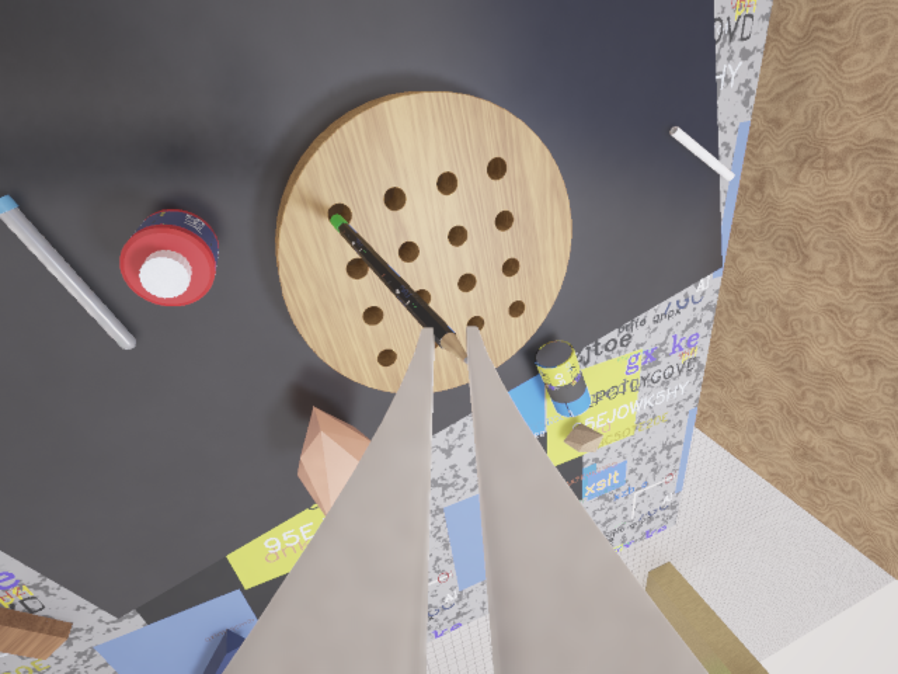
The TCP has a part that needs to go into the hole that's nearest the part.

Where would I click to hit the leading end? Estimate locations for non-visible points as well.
(336, 220)

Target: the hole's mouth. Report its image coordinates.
(339, 215)

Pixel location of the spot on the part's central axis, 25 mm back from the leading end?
(350, 235)

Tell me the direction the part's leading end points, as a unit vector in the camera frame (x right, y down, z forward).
[-0.47, -0.49, 0.74]

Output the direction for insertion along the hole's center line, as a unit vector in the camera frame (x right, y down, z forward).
[-0.37, -0.44, 0.82]

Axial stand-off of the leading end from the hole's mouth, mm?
Unclear from nearly end-on: roughly 0 to 19 mm. A side view would help.

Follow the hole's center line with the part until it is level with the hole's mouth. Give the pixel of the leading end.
(333, 216)

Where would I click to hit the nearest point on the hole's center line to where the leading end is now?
(342, 219)

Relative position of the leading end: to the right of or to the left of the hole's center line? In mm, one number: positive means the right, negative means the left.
-3.3

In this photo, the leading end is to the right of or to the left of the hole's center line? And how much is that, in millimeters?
Left, 3.3 mm

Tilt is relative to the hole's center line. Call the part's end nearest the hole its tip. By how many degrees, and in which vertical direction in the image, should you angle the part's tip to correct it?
5° down

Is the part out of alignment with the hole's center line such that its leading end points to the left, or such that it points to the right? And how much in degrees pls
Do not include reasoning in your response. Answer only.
Left, 7°

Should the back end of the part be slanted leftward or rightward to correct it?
It should be slanted leftward.

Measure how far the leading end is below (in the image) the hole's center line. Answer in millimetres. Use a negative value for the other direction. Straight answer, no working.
0.3

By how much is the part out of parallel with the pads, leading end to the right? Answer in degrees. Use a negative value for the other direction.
-26
